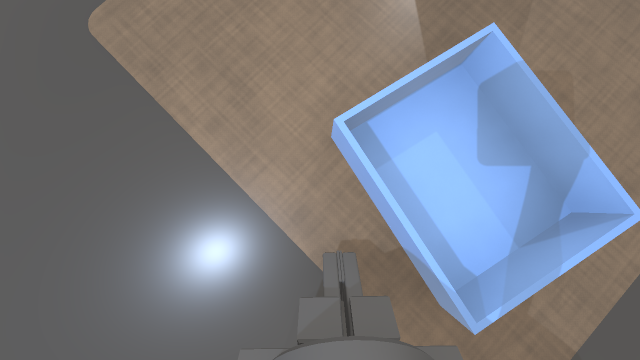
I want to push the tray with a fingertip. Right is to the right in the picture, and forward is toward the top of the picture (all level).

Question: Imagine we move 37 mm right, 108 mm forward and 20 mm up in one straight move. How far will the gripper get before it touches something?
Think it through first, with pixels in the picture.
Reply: Path of the gripper's tip: (338, 260) to (404, 75)
Height above the table: 13 mm to 32 mm
After 39 mm, a finger hits the tray at (377, 191).
Answer: About 39 mm
